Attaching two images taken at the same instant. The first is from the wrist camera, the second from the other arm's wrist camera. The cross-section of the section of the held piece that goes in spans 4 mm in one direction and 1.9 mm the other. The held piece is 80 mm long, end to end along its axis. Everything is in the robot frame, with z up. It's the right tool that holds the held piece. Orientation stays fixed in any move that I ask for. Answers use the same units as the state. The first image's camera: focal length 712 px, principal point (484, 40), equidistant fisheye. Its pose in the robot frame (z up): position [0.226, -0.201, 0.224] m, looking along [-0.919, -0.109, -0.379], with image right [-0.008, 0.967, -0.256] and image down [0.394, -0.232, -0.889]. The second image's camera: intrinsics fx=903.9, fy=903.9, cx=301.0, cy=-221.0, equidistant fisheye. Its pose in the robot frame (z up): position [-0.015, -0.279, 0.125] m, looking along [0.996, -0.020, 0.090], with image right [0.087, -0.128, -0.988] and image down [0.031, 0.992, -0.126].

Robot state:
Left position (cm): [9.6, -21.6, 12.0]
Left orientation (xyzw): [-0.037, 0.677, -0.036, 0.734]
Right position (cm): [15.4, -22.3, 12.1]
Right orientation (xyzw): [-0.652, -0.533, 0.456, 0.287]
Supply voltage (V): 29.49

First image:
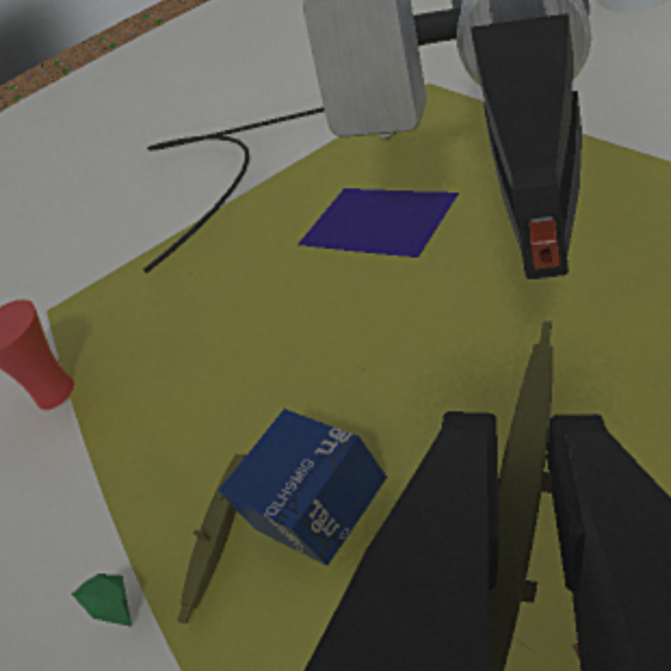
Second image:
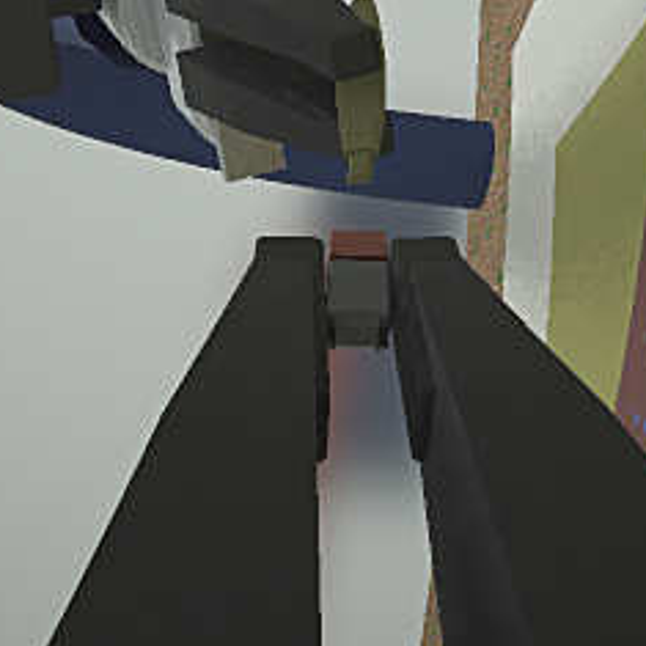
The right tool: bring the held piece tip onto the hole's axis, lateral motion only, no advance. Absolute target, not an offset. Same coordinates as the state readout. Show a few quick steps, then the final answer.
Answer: Now at [15.4, -22.3, 12.1]
Move by [0.0, 0.1, 0.0]
x: 15.4 + 0.0 = 15.4
y: -22.3 + 0.1 = -22.2
z: 12.1 + 0.0 = 12.1
Final answer: [15.4, -22.2, 12.1]

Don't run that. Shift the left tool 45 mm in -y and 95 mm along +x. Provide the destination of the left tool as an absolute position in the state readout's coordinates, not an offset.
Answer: [19.1, -26.1, 12.0]
